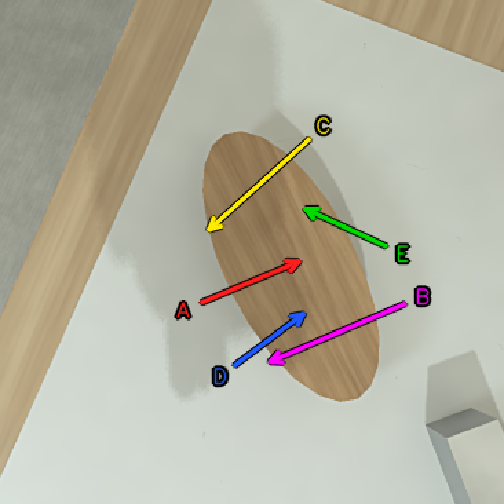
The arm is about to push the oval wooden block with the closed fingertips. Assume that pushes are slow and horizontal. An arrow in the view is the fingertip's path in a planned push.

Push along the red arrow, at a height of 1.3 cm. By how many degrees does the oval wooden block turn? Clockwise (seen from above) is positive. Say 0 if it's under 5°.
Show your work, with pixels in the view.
The push goes from (201, 302) to (298, 261).
In the view, it goes mostly right.
The center of mass is at (287, 266).
The push's line passes through the center of mass.
Pushing right, through the center of mass, slides it with almost no turn.
Answer: 0
